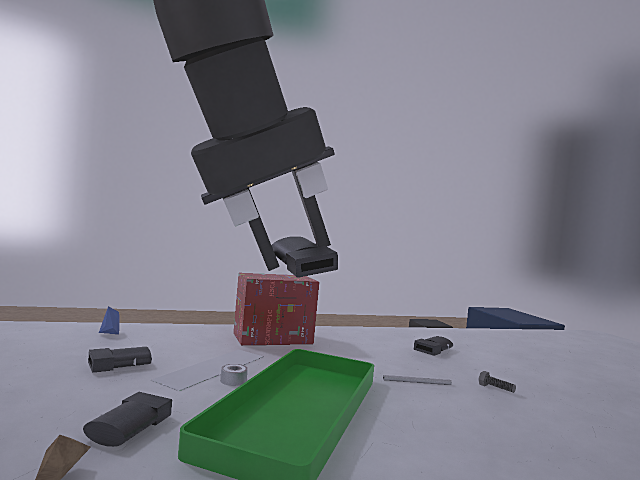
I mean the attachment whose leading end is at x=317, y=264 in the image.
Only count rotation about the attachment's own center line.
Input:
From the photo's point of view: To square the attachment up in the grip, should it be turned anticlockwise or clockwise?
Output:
Anticlockwise
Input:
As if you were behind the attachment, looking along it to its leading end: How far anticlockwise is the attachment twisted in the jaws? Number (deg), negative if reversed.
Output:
17
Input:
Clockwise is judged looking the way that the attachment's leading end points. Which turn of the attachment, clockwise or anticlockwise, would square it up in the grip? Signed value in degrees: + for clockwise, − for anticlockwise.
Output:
17
